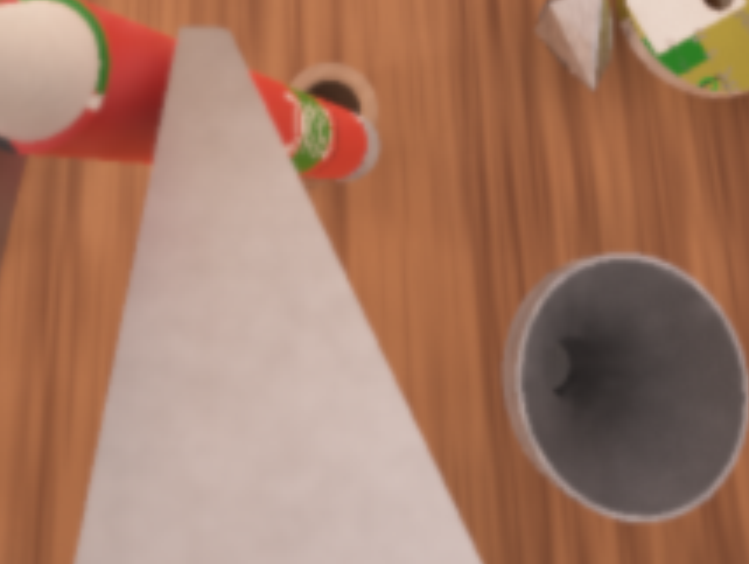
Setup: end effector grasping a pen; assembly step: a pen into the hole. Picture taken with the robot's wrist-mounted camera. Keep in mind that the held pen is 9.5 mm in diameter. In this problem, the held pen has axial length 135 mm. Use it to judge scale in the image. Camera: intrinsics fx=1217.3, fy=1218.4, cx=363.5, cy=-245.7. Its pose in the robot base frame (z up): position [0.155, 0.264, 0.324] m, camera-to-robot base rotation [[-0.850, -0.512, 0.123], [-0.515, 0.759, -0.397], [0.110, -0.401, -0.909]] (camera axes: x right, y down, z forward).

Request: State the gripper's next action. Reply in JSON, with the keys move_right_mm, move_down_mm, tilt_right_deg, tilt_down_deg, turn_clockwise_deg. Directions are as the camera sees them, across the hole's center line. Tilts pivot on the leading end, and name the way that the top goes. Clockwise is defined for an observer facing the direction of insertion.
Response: {"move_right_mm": -1.9, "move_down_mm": -6.6, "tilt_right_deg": 15, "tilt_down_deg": -4, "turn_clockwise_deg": 0}
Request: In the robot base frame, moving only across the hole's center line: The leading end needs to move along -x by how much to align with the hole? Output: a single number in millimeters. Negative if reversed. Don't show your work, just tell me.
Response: -5.0
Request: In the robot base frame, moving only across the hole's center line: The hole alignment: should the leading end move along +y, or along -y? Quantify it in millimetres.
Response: 4.7 mm -y
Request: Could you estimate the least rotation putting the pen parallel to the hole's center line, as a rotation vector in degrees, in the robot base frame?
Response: [11, -11, 0]
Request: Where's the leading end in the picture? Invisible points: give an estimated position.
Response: (349, 146)
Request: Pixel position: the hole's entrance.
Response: (330, 110)
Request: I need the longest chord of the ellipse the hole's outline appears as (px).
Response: 64
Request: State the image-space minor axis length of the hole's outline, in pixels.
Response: 61
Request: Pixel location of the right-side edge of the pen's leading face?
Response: (373, 146)
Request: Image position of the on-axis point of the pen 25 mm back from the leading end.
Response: (318, 139)
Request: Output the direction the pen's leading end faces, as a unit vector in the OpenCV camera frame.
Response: [0.15, 0.34, 0.93]
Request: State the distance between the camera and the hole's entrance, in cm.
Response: 20.2 cm
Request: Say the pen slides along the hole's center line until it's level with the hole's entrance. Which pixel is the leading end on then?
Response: (342, 154)
